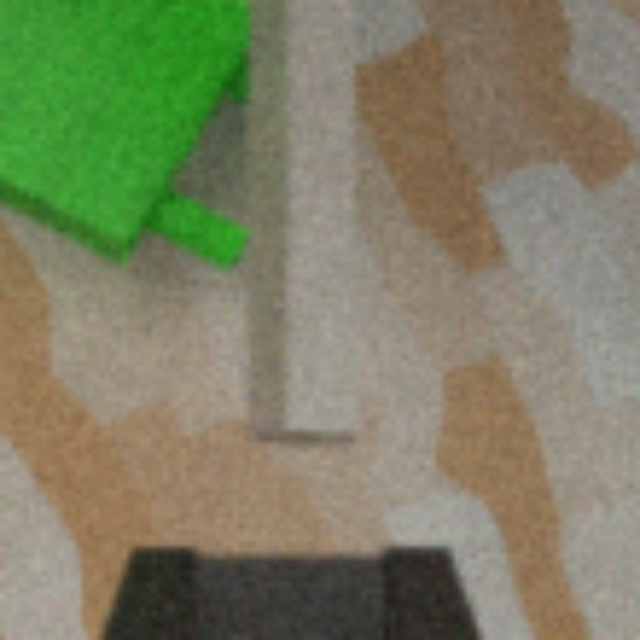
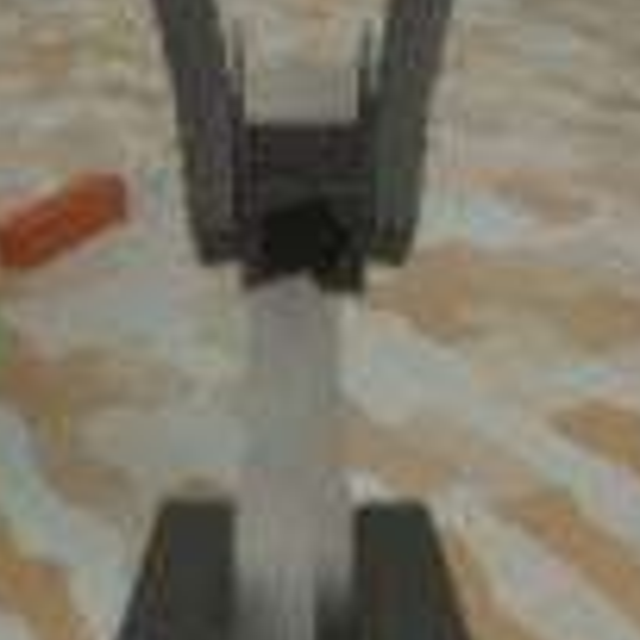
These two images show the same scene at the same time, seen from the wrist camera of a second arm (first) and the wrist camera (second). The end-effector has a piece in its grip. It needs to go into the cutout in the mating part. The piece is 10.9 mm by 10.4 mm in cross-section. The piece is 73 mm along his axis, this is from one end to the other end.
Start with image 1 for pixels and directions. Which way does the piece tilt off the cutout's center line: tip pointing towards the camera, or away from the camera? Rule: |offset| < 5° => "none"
none
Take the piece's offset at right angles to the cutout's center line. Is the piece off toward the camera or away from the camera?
away from the camera
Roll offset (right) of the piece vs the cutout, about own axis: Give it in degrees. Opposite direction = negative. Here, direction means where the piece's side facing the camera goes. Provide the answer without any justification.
0
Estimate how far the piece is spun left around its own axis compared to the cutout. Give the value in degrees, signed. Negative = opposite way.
0
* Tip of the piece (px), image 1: [306, 438]
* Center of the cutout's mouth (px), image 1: [290, 558]
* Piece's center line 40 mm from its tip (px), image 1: [306, 53]
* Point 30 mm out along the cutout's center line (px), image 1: [290, 241]
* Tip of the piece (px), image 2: [291, 313]
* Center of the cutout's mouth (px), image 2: [303, 241]
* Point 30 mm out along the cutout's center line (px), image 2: [305, 349]
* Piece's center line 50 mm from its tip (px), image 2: [290, 553]
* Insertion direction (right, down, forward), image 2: [0.01, -0.65, 0.76]
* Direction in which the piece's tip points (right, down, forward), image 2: [0.01, -0.65, 0.76]
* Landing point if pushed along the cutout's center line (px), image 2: [291, 274]
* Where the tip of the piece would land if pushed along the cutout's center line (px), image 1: [306, 561]
